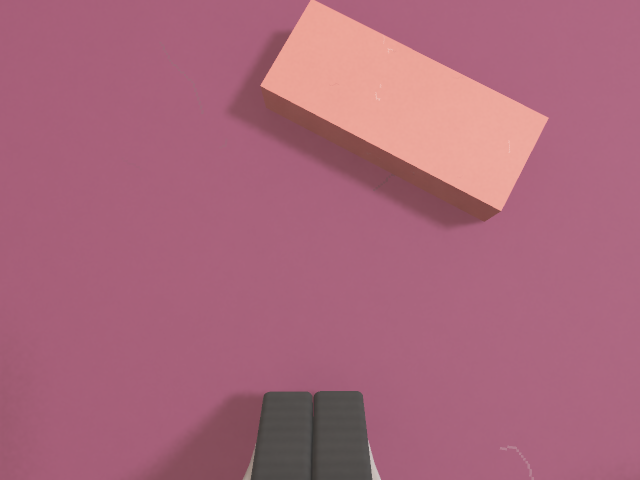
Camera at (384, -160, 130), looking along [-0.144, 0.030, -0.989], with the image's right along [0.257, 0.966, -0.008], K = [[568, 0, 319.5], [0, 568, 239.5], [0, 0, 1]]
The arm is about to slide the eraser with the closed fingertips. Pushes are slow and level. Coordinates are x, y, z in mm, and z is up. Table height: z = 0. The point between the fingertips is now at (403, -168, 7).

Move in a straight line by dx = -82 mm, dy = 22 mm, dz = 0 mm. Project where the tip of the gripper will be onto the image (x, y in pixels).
(315, 43)

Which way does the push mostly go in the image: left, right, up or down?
up

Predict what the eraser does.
It slides, and turns clockwise by about 40° (seen from above).
